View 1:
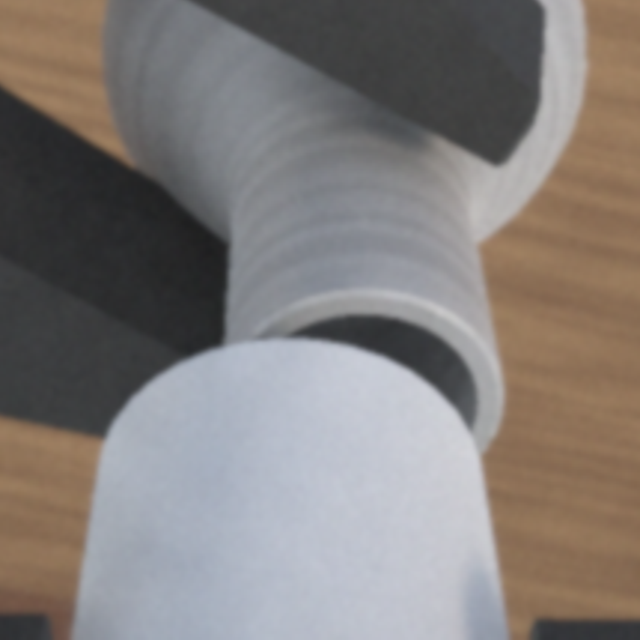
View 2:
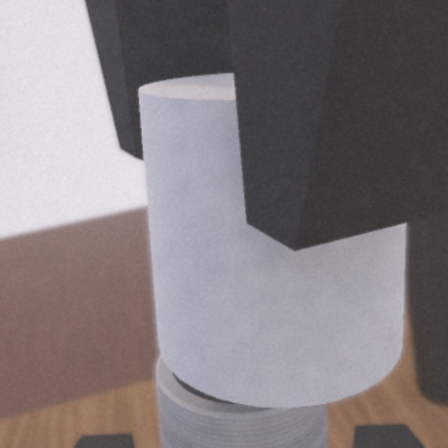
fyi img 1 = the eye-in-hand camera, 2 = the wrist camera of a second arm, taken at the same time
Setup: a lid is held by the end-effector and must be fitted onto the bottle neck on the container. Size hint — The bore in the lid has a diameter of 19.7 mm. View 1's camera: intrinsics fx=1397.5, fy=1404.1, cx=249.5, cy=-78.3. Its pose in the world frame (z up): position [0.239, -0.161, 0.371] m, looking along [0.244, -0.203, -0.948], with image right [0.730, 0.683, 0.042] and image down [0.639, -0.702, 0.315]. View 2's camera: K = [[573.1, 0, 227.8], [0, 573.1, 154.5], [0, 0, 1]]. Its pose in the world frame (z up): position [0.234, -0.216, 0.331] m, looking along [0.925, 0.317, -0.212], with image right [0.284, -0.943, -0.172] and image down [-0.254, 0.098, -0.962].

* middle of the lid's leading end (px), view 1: (289, 486)
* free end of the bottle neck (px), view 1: (362, 405)
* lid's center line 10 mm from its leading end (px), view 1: (289, 630)
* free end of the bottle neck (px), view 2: (240, 358)
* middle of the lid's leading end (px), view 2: (278, 332)
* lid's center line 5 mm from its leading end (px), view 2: (277, 285)
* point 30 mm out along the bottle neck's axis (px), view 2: (229, 71)
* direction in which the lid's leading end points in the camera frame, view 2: [0.04, 0.97, 0.22]
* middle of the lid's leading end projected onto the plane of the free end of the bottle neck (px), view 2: (279, 376)
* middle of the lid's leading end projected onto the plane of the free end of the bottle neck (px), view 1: (289, 426)

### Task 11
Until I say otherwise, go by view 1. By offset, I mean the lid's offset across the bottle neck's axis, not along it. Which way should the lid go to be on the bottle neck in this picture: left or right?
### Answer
right

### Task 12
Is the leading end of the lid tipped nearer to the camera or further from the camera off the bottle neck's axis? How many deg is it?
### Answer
0.0°

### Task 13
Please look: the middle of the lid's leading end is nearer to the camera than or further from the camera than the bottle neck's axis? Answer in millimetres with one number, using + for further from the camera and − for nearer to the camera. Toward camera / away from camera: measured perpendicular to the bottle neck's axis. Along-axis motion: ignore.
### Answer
2

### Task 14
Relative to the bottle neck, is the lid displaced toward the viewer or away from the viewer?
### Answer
Away from the viewer
